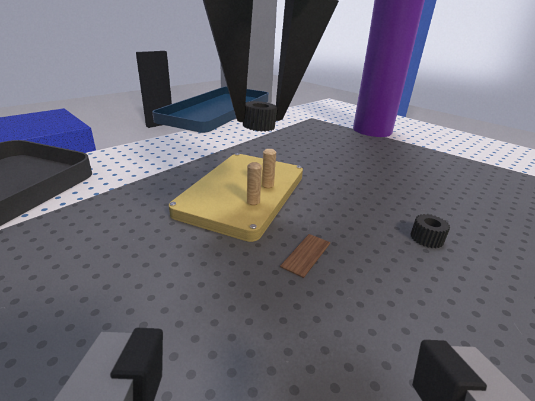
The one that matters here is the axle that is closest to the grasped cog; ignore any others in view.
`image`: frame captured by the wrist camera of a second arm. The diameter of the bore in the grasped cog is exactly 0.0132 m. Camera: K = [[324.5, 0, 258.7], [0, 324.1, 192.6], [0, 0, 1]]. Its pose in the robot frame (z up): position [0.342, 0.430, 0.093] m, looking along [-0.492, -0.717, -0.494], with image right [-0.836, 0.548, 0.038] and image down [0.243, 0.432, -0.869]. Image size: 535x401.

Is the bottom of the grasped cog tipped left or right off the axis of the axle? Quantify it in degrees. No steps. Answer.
3° left

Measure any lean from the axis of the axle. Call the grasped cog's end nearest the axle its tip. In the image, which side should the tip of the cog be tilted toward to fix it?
Right

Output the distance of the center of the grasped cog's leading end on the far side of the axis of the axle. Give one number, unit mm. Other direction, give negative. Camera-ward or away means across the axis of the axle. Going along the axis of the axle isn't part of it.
1.4

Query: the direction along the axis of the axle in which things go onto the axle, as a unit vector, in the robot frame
[0.00, 0.00, -1.00]

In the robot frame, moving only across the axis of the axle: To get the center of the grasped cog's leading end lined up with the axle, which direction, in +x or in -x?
+x

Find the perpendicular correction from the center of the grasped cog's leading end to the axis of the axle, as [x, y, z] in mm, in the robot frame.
[2.6, -0.1, 0.0]
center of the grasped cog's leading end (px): (258, 126)
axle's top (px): (254, 164)
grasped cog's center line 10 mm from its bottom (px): (259, 114)
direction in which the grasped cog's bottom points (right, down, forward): [-0.10, 0.87, 0.48]
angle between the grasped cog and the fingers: 10°
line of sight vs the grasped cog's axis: 73°
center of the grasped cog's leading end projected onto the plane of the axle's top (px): (257, 163)
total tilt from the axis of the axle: 3°
